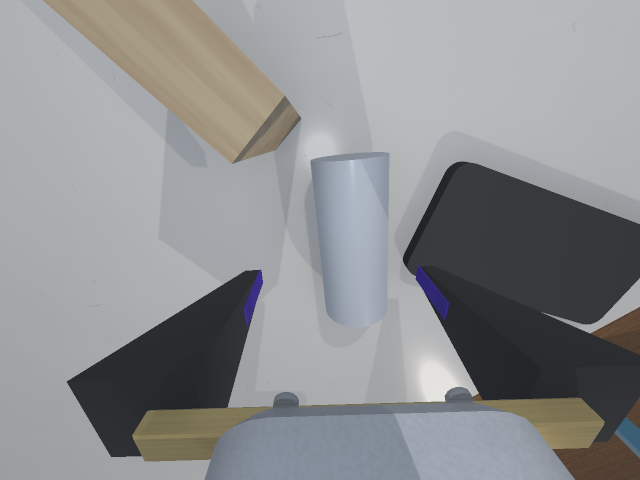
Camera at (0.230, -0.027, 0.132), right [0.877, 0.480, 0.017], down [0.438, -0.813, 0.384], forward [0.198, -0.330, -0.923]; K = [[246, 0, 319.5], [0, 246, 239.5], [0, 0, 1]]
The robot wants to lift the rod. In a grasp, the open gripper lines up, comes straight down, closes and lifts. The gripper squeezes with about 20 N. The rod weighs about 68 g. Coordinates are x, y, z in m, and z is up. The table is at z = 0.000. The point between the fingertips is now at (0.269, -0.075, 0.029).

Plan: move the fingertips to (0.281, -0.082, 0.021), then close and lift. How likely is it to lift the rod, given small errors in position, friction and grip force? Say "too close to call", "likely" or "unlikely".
likely

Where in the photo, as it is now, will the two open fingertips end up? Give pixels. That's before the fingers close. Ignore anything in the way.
(282, 287) and (422, 284)

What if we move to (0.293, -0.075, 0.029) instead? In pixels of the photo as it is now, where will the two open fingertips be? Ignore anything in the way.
(307, 296) and (454, 292)

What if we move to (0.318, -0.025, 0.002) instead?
(391, 217) and (523, 214)
